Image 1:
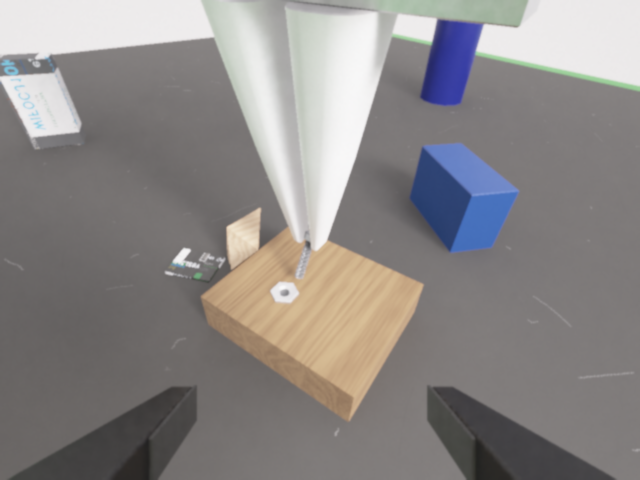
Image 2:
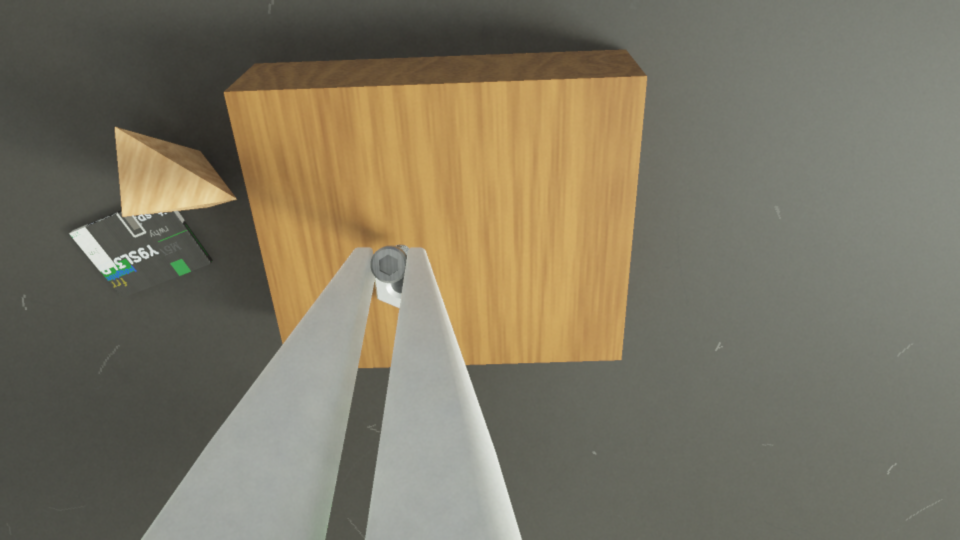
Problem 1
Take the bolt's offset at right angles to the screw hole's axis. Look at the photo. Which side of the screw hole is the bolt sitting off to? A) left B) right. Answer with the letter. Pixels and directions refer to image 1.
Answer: B
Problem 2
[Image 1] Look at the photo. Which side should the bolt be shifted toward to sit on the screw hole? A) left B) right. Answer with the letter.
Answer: A
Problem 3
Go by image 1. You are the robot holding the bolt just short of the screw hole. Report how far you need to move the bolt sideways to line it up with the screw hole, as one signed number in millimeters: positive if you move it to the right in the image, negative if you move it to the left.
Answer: -7.9 mm
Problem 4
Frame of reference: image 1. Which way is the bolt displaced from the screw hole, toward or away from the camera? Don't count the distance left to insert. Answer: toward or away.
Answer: away
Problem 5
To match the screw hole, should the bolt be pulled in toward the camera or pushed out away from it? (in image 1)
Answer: Pulled in
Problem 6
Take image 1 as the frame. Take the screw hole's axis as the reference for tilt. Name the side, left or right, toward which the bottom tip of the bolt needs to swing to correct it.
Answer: right
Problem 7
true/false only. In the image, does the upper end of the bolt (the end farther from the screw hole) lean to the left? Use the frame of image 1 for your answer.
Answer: false
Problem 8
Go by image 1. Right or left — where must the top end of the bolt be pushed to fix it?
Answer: It must be pushed to the left.
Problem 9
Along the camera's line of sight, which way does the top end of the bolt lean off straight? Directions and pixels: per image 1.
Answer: Away from the camera
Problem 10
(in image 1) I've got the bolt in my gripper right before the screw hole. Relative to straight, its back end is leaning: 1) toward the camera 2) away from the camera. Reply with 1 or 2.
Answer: 2
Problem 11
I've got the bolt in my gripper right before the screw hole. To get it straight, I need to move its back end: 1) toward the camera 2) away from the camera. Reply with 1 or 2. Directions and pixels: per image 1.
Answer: 1
